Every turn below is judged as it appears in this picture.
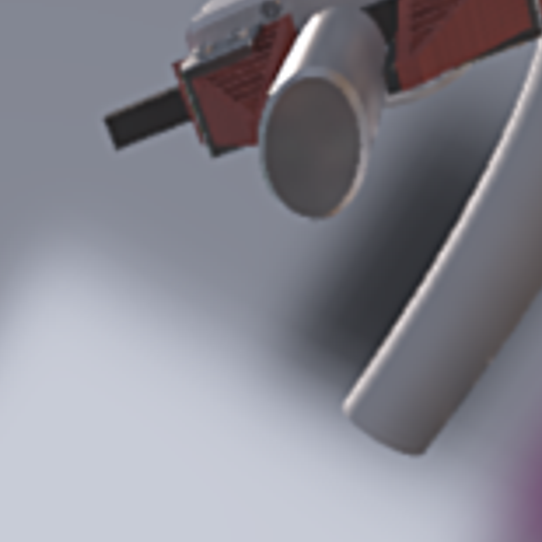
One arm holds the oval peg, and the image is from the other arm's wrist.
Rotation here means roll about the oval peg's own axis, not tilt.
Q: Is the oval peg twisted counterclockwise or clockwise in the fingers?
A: clockwise
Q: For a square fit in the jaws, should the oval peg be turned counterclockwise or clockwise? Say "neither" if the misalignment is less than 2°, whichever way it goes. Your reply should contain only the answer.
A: counterclockwise
